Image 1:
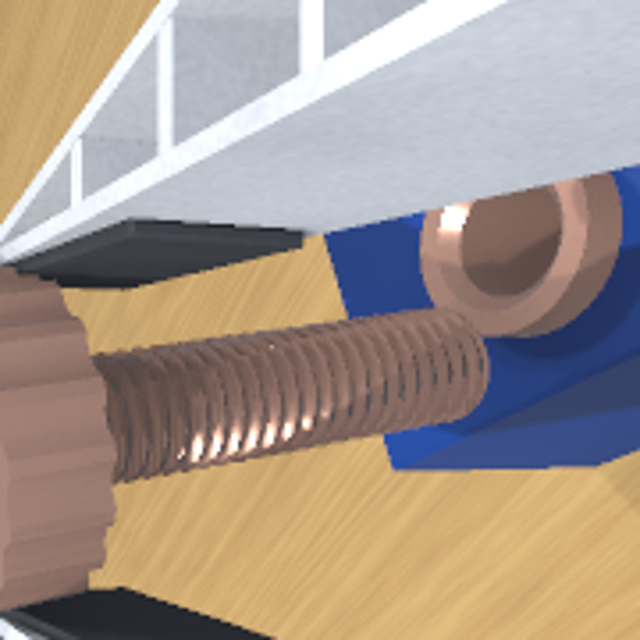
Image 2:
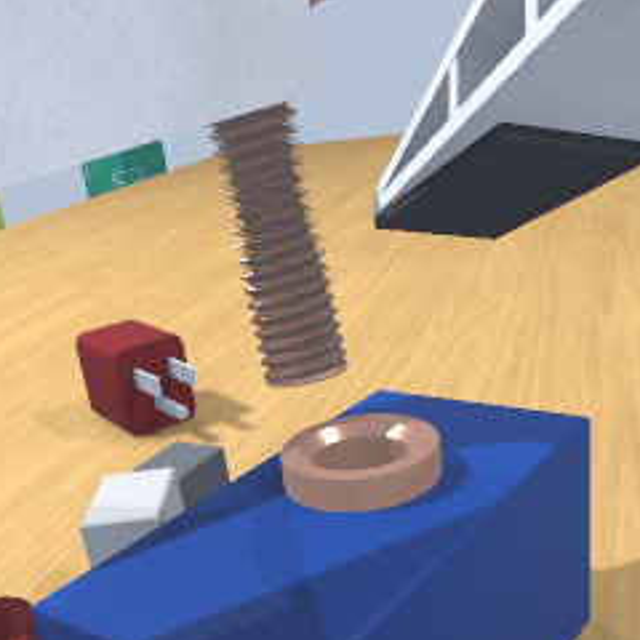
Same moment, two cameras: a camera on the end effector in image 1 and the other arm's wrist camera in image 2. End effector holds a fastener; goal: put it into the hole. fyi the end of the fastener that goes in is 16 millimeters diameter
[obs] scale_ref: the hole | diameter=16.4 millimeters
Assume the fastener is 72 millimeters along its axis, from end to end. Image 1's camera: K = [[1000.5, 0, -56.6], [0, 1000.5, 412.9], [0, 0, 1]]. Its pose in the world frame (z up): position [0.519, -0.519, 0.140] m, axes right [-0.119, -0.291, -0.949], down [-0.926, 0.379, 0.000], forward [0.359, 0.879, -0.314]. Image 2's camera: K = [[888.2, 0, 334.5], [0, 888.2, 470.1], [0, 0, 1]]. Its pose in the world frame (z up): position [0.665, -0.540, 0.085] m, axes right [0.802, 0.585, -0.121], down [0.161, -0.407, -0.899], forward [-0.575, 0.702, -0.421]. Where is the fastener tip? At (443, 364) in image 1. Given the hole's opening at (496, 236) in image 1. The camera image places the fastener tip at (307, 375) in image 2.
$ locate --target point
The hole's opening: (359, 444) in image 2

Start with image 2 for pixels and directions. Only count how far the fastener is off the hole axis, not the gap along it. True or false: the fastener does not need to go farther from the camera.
True
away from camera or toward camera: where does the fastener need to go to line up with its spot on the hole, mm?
toward camera, 15.8 mm
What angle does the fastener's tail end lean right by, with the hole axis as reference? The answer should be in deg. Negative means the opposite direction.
-4
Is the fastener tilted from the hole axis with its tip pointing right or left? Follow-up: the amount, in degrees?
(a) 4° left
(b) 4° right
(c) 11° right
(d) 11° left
b
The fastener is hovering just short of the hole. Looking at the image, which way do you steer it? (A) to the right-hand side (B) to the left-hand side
A
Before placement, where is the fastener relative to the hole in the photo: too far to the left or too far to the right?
It's too far to the left.
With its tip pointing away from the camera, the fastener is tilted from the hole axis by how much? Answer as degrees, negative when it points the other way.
-7
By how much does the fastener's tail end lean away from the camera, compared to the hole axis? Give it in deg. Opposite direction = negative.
7
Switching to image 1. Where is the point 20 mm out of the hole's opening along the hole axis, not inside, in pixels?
(376, 227)
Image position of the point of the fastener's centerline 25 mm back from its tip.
(290, 389)
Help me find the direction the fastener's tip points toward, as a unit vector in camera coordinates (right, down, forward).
[0.94, -0.14, 0.32]
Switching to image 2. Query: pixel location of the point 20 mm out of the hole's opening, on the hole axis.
(345, 329)
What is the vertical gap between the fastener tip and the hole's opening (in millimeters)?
7.9
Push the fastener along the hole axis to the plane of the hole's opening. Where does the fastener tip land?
(313, 415)
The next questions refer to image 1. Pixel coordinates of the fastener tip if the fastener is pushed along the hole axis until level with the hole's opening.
(488, 364)
